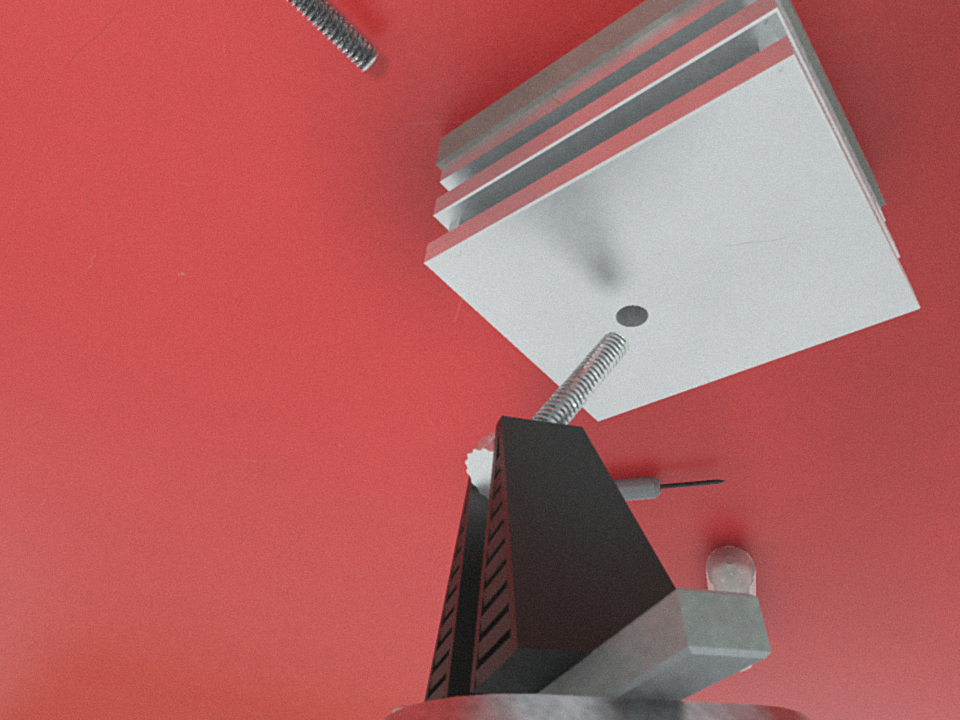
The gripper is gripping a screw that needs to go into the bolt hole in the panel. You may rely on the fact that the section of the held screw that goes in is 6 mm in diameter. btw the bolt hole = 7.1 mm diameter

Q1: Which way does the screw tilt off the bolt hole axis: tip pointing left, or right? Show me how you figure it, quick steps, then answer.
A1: Tip at (616, 342)
20 mm back along its center line: (569, 397)
If it were straight, that would be at (619, 421)
The difference has a component of 48.2 px left
At about 5.24 px/mm, that's 48.2 / 5.24 = 9.2 mm
Its tail end leans asin(9.2 / 20) = 27° that way, so its tip points right
Answer: right

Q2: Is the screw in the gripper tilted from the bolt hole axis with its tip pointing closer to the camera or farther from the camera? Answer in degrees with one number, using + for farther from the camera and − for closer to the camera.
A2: 14

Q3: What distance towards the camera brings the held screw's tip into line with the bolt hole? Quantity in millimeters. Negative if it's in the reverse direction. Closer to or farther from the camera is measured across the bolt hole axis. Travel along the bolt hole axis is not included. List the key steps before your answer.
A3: Tip at (616, 342), bolt hole at (631, 316)
Gap along the axis ≈ 9.0 mm
Pushed straight in, it lands at (615, 311)
Its miss has a component of 6.0 px closer to the camera
Scale that way ≈ 3.13 px/mm
Offset = 6.0 / 3.13 = 1.9 mm
Answer: -1.9

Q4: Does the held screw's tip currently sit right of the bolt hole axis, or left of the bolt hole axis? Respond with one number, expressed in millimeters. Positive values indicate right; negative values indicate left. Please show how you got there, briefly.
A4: Tip at (616, 342), bolt hole at (631, 316)
Gap along the axis ≈ 9.0 mm
Pushed straight in, it lands at (615, 311)
Its miss has a component of 16.3 px left
Scale that way ≈ 4.68 px/mm
Offset = 16.3 / 4.68 = 3.5 mm
Answer: -3.5
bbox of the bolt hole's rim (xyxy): [615, 305, 648, 327]
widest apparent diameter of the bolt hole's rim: 33 px
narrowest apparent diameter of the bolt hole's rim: 22 px
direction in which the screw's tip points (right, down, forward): [0.56, -0.55, 0.62]
